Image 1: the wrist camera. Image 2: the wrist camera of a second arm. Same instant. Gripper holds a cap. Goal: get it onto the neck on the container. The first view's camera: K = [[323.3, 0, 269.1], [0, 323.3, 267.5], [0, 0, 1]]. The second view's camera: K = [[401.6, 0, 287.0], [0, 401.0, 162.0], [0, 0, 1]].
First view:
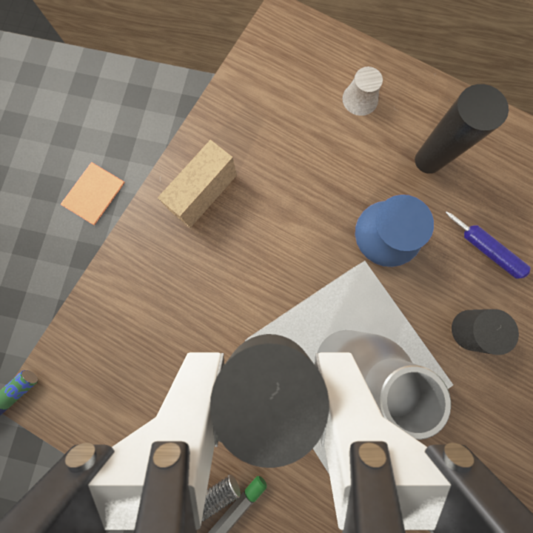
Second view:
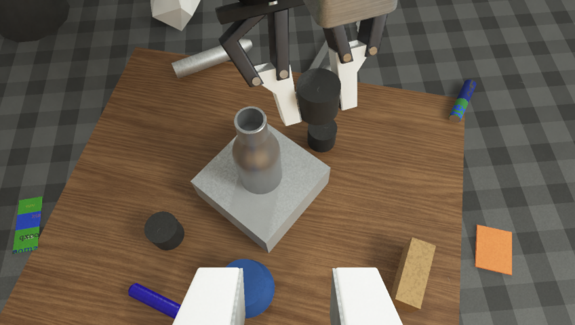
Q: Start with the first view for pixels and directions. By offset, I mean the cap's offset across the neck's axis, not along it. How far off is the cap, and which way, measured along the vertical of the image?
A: 6.2 mm toward the top
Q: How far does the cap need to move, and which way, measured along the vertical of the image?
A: 6.2 mm toward the bottom
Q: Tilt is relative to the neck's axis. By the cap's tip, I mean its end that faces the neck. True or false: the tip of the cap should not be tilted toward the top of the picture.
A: True
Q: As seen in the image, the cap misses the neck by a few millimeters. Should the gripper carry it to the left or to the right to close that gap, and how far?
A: To the right, 39.9 mm
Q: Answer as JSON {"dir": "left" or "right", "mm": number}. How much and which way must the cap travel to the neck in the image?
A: {"dir": "right", "mm": 39.9}
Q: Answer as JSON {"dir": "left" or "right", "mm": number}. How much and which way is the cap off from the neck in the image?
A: {"dir": "left", "mm": 39.9}
